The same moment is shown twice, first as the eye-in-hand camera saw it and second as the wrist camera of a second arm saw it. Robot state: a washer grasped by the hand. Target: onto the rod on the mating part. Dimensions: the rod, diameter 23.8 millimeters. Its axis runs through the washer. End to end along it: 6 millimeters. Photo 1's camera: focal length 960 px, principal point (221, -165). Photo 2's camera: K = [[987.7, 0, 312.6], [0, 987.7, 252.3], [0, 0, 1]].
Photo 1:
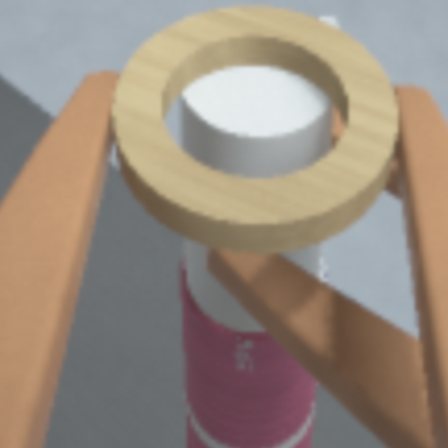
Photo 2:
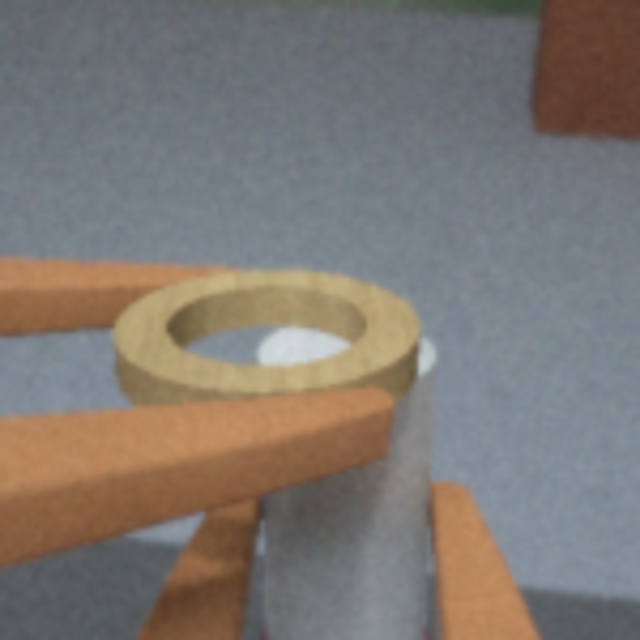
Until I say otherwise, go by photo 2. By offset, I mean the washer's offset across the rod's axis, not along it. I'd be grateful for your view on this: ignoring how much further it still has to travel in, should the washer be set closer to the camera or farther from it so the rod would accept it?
farther
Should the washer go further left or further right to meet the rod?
right
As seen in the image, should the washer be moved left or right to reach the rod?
Right
